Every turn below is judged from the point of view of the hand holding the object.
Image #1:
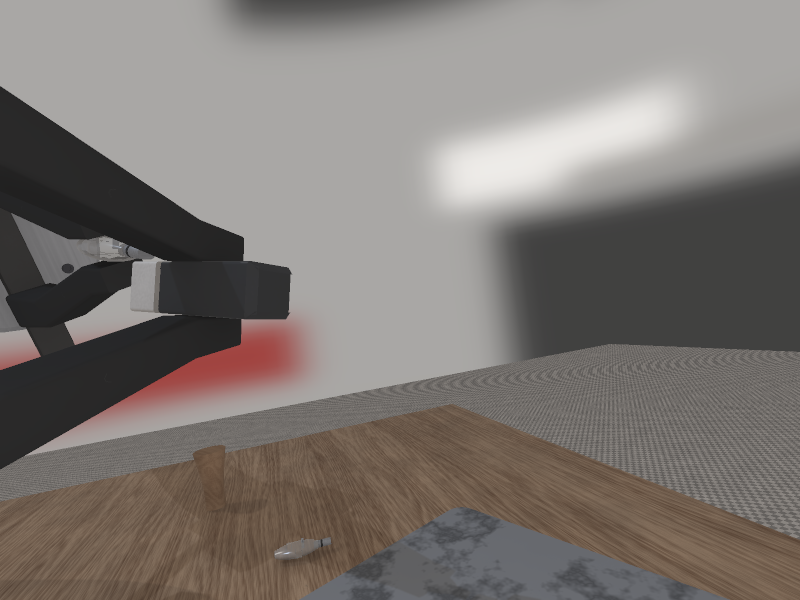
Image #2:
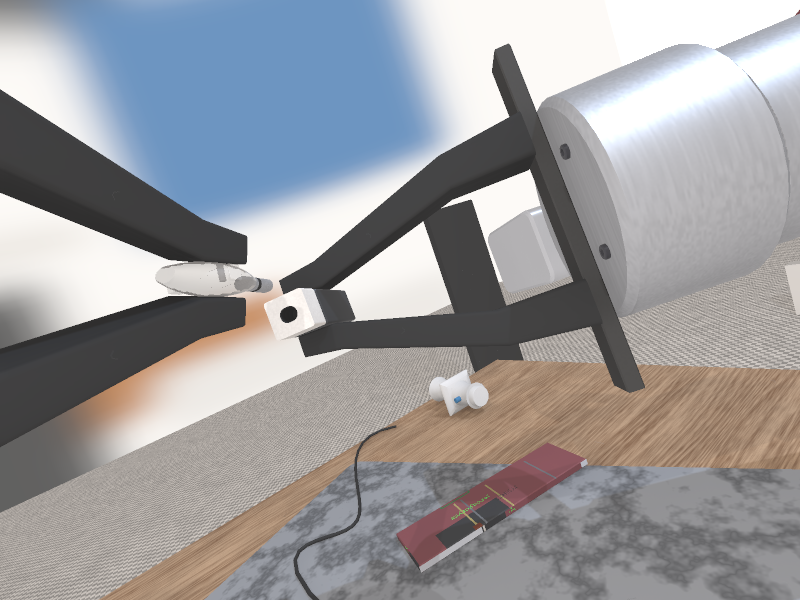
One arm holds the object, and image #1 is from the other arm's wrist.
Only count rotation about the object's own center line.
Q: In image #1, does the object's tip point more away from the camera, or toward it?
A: Toward
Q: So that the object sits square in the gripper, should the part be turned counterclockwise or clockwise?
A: Clockwise
